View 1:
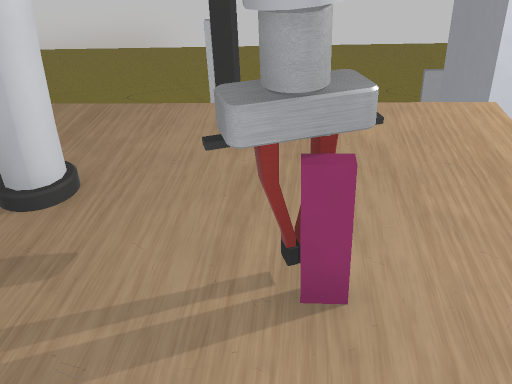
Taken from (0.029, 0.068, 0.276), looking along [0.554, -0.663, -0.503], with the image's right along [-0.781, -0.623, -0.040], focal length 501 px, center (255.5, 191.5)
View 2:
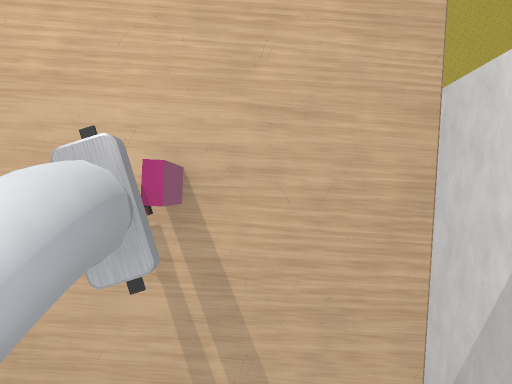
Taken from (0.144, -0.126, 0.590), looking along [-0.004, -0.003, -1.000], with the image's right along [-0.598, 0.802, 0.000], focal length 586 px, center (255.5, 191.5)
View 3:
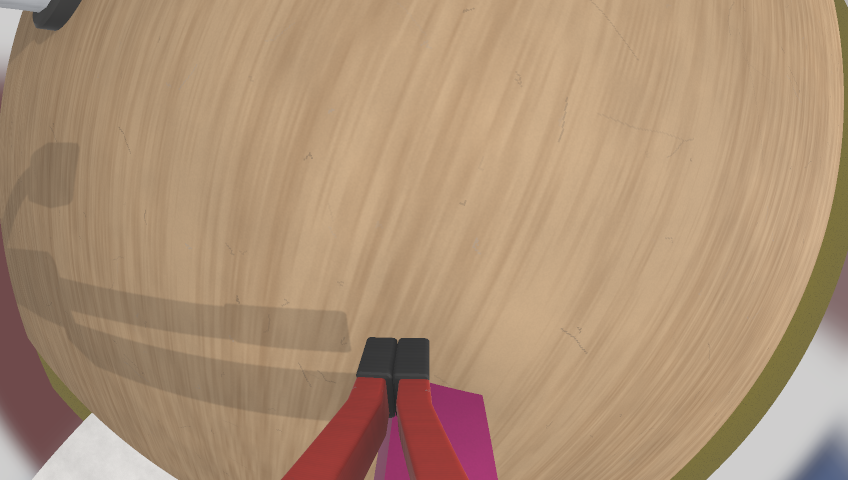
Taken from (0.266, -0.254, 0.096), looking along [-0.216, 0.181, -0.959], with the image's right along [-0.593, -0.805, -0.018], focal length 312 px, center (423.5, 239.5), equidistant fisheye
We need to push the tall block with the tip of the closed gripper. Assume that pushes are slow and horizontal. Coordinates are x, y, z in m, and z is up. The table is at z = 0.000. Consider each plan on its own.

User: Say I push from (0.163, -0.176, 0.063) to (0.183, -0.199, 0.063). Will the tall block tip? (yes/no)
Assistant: yes

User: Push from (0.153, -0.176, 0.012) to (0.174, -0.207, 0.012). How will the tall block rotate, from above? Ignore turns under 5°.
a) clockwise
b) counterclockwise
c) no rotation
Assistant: b

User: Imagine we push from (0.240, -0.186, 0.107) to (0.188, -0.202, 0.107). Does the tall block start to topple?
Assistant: Yes.

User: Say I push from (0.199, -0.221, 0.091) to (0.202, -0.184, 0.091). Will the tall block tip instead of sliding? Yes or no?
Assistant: Yes
